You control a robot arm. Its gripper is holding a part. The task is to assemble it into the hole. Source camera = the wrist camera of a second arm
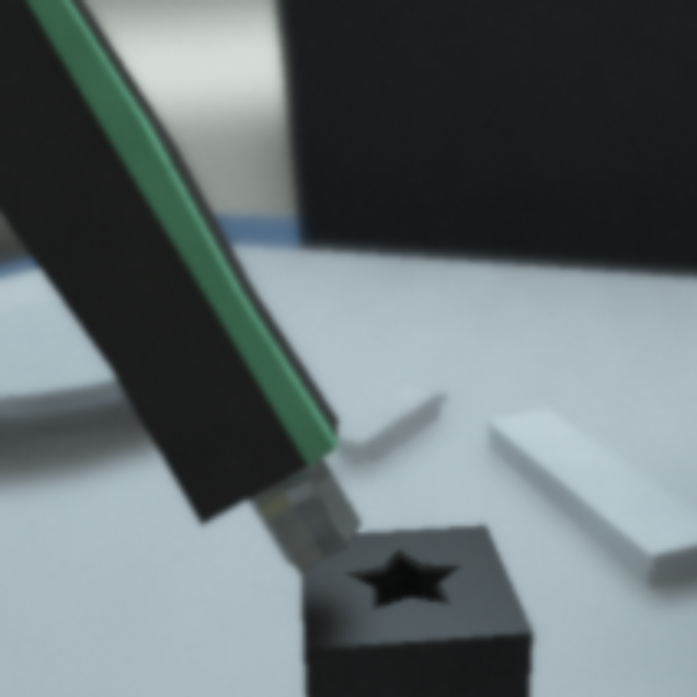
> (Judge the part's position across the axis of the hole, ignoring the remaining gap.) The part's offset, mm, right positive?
-4 mm

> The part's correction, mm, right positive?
4 mm

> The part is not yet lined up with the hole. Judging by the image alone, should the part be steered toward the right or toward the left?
Toward the right

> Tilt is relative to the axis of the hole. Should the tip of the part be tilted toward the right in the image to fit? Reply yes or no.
no

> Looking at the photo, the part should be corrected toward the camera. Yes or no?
No

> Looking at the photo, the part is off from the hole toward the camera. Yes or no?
Yes

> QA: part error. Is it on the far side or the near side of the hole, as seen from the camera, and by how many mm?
Near side, 1 mm

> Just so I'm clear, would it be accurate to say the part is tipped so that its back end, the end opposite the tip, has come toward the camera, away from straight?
No
